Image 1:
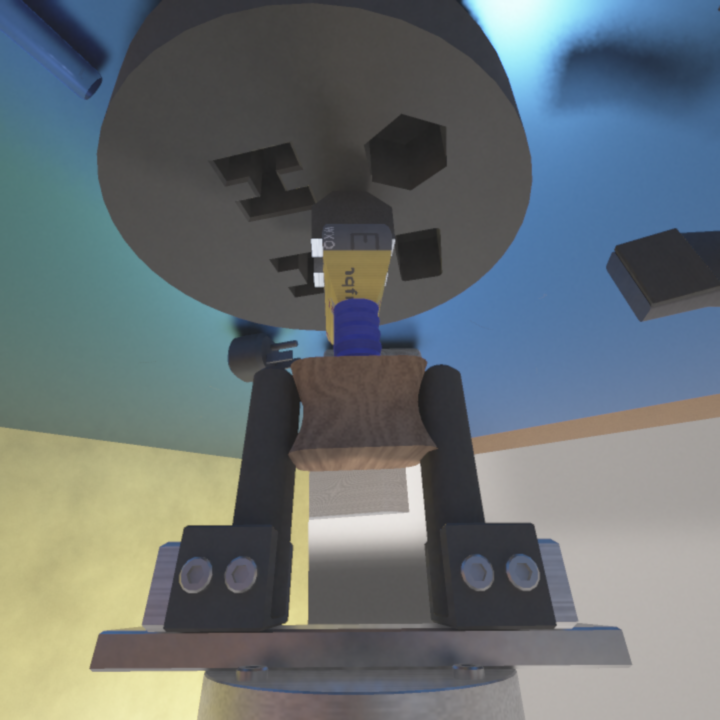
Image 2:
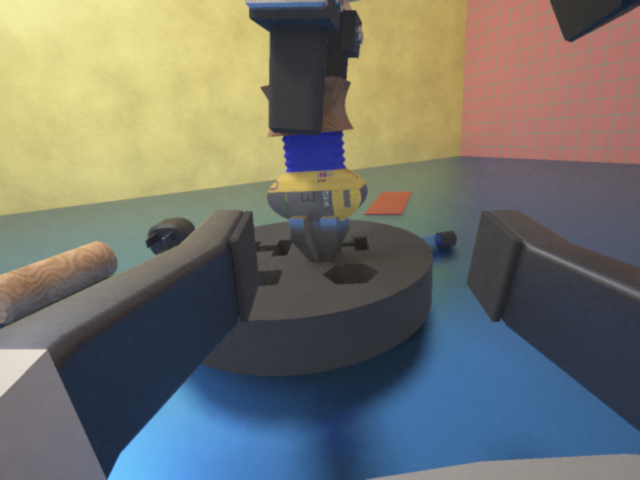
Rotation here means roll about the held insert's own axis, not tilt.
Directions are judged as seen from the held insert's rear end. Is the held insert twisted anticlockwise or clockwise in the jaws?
Clockwise

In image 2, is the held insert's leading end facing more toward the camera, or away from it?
Away
